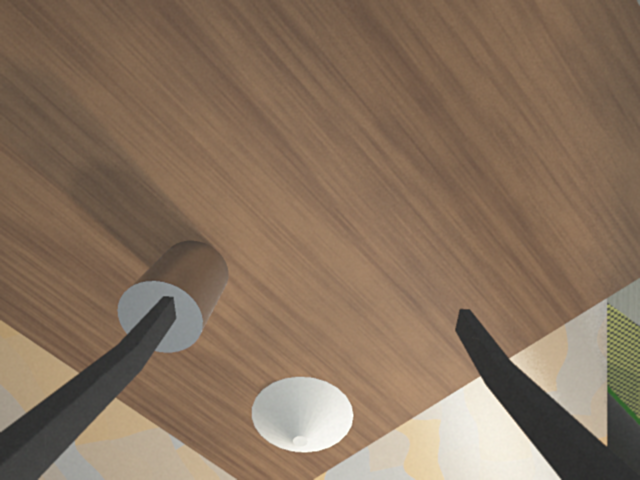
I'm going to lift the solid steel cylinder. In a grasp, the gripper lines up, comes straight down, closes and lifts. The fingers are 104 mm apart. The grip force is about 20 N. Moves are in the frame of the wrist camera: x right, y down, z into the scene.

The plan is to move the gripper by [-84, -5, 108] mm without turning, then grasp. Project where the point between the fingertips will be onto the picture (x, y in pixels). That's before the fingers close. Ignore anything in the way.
[193, 272]

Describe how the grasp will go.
It's held firmly, and lifts cleanly.
